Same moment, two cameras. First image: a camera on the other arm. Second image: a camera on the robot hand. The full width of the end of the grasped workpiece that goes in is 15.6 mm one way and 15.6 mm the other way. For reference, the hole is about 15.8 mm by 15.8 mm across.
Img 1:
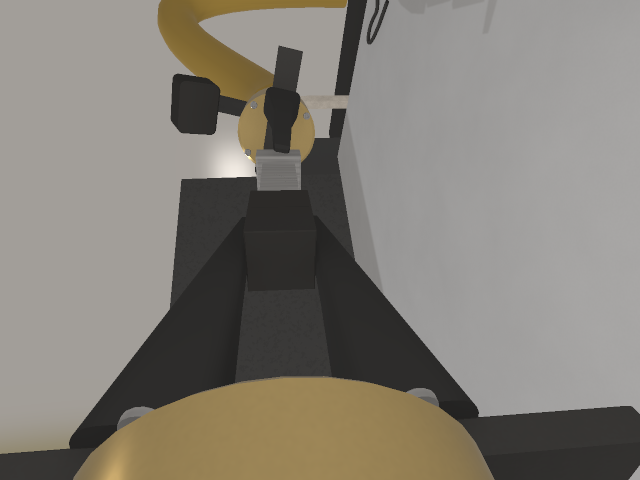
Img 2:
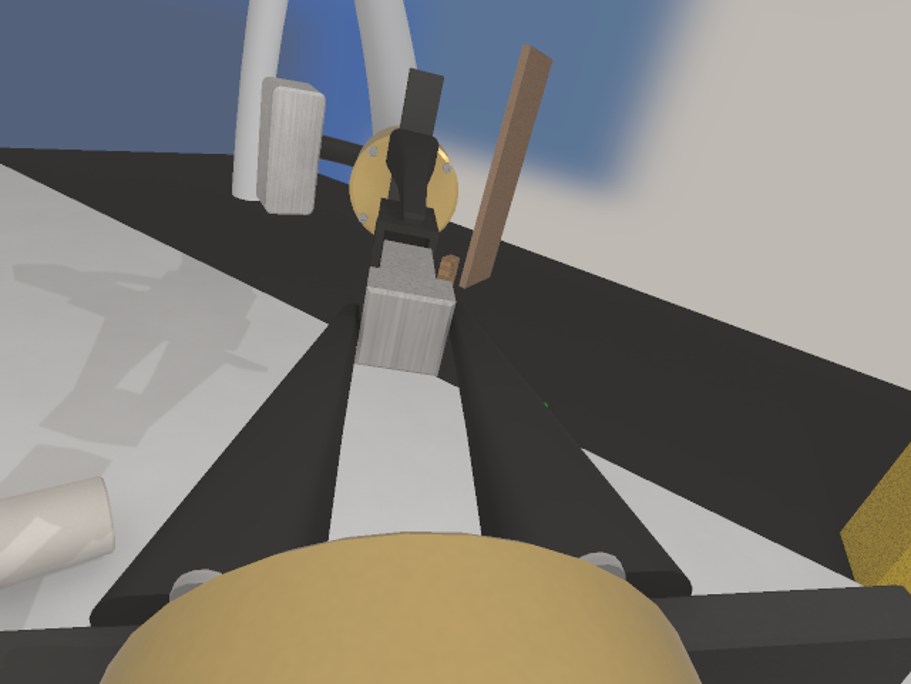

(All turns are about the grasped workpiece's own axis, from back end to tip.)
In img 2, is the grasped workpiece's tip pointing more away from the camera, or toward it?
Away
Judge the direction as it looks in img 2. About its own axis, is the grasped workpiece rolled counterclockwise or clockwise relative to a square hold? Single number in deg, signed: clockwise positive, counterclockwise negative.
11
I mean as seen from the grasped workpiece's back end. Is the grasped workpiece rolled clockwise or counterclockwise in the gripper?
Clockwise
